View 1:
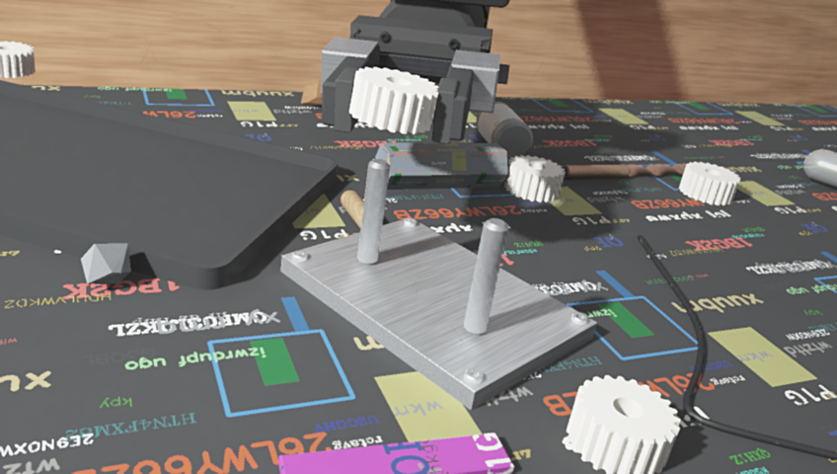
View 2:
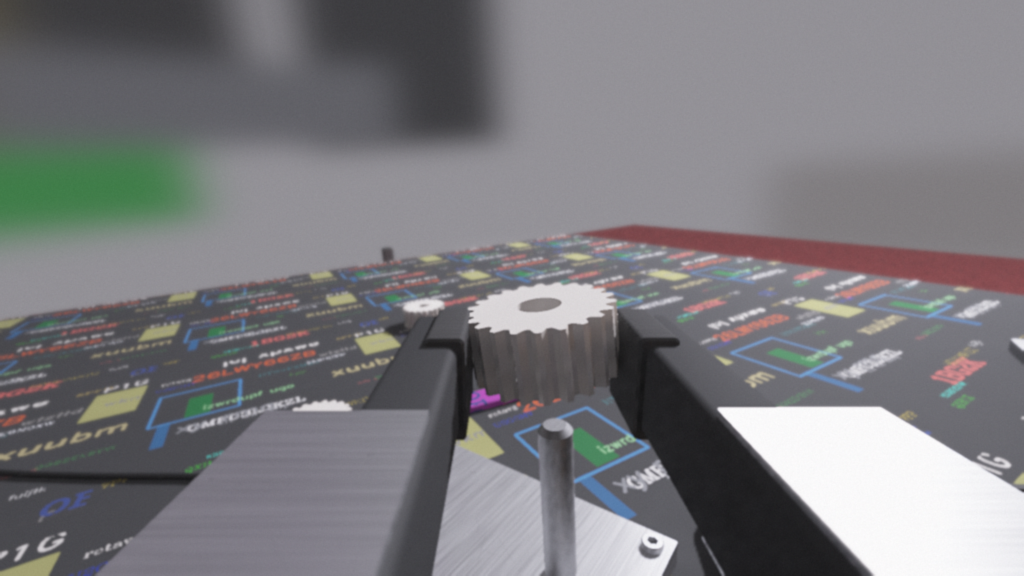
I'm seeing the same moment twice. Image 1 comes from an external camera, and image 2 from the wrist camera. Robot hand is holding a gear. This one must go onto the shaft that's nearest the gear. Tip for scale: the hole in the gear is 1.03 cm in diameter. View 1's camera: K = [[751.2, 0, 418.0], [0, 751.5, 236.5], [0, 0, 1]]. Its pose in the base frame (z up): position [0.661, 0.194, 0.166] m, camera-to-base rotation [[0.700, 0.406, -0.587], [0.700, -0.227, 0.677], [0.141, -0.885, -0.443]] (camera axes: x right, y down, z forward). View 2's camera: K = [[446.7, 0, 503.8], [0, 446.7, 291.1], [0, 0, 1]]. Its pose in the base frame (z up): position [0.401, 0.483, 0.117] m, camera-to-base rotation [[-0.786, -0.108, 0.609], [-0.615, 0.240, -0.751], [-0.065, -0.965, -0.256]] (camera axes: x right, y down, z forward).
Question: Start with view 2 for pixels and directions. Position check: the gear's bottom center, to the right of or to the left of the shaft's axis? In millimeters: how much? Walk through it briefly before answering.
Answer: Bottom at (546, 367), shaft at (554, 424)
Gap along the axis ≈ 17.6 mm
Pushed straight on, it lands at (549, 433)
Its miss has a component of 5.7 px to the left
Scale that way ≈ 4.04 px/mm
Offset = 5.7 / 4.04 = 1.4 mm
Answer: Left, 1.4 mm

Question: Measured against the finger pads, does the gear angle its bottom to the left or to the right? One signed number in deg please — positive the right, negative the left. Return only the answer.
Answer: 8

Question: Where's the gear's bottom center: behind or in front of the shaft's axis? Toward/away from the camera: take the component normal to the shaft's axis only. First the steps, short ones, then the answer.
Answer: View 2: bottom at (546, 367), shaft at (554, 424)
View 1: bottom at (390, 118), shaft at (379, 161)
Let g be the gap along the axis, d the offset away from view 2's camera, and s the offset to the right in view 2
s ≈ -1.4 mm
In view 2 it looks 12.9 mm out along the axis: 0.85 g + 0.52 d = 12.9
In view 1 it looks 17.7 mm out along the axis: 0.93 g - 0.35 d + 0.07 s = 17.7
Solving: g = 17.6 mm, d = -4.0 mm
Answer: In front

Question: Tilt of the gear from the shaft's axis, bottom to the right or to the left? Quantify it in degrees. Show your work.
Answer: Bottom at (546, 367)
10 mm back along its center line: (541, 327)
If it were straight, that would be at (544, 327)
The difference has a component of 3.0 px to the left
At about 4.39 px/mm, that's 3.0 / 4.39 = 0.7 mm
Its tail end leans asin(0.7 / 10) = 4° that way, so its bottom points to the right
Answer: Right, 4°
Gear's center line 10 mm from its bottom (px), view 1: (395, 94)
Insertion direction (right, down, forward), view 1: [-0.14, 0.89, 0.44]
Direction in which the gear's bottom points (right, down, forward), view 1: [-0.21, 0.88, 0.43]
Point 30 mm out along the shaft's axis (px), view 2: (550, 311)
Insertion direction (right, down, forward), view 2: [0.07, 0.96, 0.26]
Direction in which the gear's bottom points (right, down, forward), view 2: [0.13, 0.95, 0.27]
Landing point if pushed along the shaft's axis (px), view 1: (385, 158)
